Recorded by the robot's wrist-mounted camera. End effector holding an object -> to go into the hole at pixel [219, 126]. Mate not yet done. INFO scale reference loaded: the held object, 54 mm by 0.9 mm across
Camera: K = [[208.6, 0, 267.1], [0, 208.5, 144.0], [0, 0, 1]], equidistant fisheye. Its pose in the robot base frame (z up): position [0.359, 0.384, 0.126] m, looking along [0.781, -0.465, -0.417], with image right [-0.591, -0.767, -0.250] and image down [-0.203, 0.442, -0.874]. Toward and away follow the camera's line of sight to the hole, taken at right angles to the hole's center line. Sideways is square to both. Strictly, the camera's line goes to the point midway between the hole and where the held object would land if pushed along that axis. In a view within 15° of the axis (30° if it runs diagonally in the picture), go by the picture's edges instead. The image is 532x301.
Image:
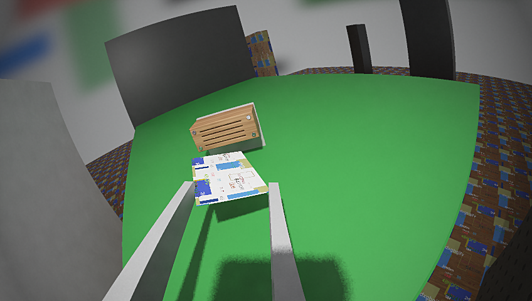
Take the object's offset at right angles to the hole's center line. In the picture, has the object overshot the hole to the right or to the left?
It has overshot to the right.

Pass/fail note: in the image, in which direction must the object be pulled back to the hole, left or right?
Left

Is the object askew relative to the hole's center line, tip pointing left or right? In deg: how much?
left, 15°

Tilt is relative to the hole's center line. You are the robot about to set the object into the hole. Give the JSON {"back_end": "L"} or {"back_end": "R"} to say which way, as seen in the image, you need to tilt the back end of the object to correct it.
{"back_end": "L"}

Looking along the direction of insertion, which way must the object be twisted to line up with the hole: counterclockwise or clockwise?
counterclockwise

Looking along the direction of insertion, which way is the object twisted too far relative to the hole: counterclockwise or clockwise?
clockwise

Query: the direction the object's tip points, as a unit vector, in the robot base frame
[0.96, -0.27, -0.01]

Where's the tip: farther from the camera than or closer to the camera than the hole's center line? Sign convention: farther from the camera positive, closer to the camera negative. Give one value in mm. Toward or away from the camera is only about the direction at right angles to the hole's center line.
13.0

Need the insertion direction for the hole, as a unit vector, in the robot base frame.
[0.81, -0.59, 0.00]

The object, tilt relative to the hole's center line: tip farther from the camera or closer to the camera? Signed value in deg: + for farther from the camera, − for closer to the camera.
14
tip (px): (216, 155)
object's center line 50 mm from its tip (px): (224, 176)
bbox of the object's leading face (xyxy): [192, 151, 239, 159]

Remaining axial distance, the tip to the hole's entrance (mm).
Unclear from this far: about 24 to 51 mm. A closer look would settle it.
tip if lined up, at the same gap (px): (212, 141)
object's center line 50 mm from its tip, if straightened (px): (205, 182)
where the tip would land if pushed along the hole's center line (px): (222, 138)
